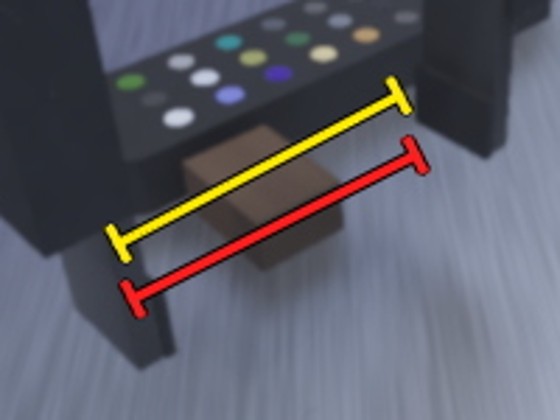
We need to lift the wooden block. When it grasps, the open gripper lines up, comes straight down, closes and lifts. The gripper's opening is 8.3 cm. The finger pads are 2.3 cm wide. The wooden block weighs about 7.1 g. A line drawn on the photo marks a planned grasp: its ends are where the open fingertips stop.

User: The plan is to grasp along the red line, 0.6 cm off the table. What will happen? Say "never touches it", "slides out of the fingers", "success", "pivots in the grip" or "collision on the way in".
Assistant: success
